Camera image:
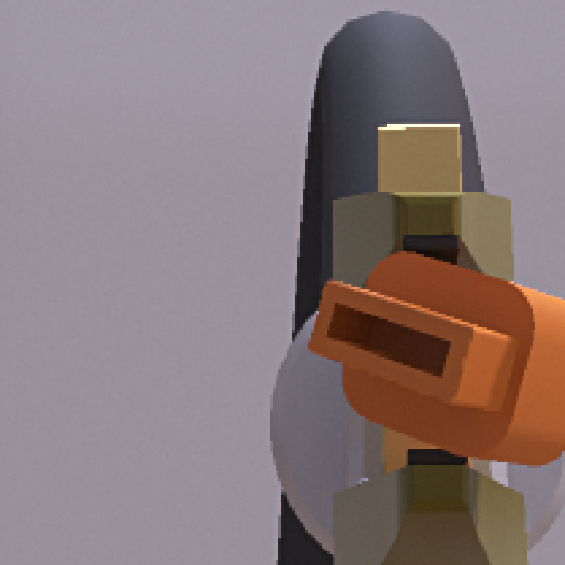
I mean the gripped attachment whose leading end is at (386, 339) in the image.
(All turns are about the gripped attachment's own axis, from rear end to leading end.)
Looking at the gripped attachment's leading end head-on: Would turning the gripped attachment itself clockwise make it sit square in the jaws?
no
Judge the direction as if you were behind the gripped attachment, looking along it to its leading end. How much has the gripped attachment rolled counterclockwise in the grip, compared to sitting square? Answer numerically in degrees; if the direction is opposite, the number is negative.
20.3
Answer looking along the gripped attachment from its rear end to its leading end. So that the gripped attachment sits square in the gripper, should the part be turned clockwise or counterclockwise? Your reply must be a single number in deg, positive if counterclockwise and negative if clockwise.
-20.3
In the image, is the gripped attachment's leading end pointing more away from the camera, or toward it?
toward
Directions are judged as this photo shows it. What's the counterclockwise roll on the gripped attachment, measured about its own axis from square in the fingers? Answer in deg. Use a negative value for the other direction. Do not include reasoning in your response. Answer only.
-20.3
